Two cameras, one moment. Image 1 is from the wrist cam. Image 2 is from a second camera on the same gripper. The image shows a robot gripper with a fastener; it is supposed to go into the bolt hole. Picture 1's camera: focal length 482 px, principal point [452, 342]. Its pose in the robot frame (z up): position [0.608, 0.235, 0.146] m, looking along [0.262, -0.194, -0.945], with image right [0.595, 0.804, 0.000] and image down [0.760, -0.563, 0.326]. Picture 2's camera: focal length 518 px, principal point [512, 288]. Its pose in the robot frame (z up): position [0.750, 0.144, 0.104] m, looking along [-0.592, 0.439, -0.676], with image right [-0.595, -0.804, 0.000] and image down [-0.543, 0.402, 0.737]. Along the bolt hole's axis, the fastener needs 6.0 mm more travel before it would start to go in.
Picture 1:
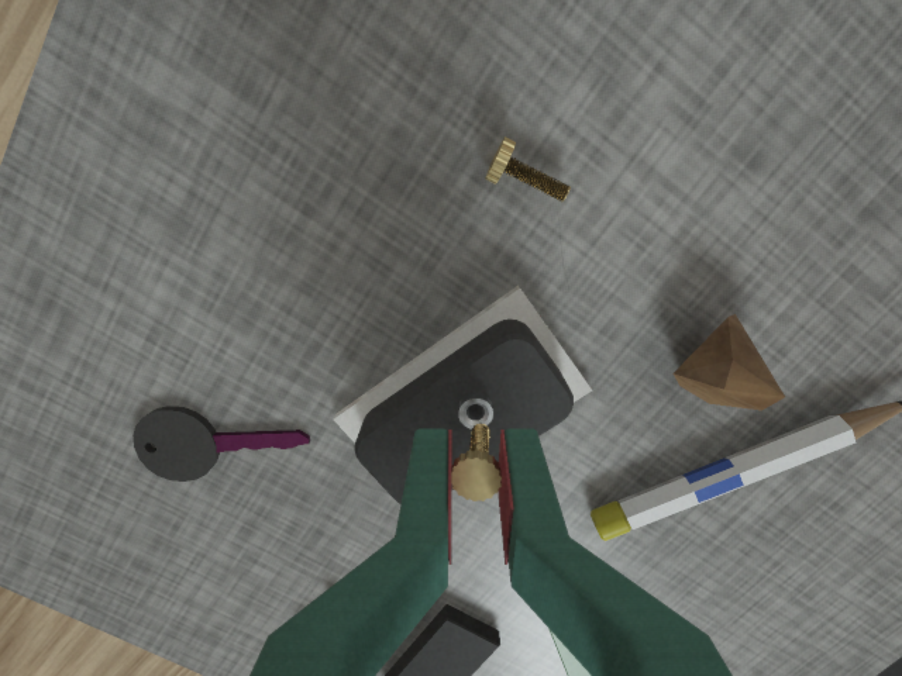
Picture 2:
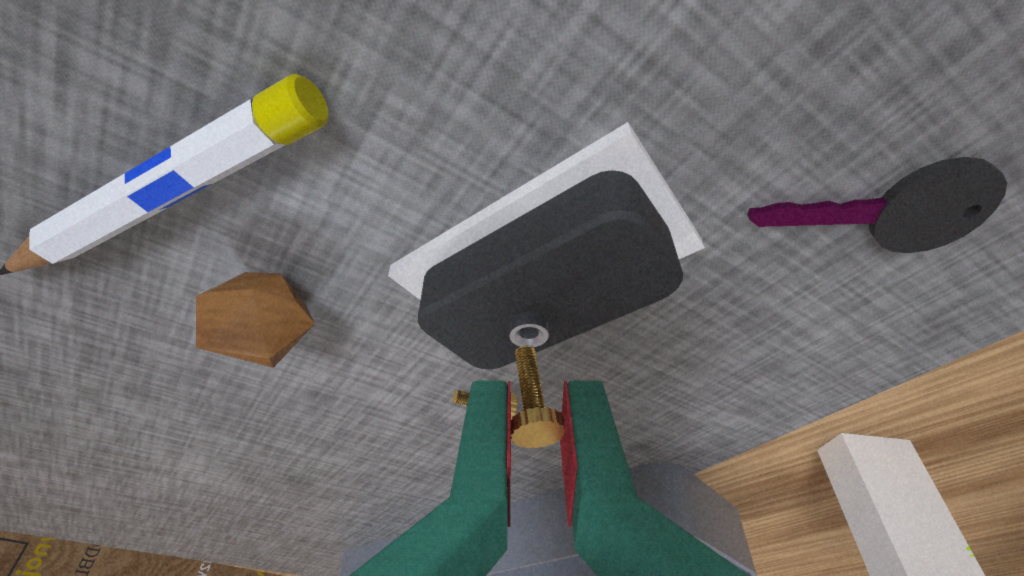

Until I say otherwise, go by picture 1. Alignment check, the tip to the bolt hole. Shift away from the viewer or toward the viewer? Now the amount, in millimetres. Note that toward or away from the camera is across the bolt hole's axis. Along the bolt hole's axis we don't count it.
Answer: Toward, 2.1 mm

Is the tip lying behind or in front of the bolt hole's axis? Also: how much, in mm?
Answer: Behind, 2.1 mm

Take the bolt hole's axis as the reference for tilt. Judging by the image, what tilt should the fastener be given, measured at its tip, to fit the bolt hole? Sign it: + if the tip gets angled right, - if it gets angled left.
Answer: -6°

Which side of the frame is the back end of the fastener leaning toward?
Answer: Left

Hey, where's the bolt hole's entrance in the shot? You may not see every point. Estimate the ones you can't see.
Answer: [475, 414]

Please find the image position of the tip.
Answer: [480, 430]

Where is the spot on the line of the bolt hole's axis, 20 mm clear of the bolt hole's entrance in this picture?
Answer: [479, 452]

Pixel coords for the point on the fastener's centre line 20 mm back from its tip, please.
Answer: [476, 474]

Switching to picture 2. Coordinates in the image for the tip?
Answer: [525, 351]

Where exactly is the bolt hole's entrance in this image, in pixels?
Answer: [529, 336]

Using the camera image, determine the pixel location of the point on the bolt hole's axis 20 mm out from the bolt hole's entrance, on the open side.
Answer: [531, 406]

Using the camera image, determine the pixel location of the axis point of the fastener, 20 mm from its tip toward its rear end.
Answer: [536, 425]

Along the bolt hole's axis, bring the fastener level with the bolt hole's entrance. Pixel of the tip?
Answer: [524, 331]

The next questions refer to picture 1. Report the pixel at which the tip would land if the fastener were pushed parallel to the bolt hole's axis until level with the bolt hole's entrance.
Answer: [479, 420]

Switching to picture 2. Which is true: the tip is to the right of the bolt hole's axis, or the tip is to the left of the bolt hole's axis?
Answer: Left

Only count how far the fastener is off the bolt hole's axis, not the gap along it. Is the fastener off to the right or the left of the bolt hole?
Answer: It's off to the left.
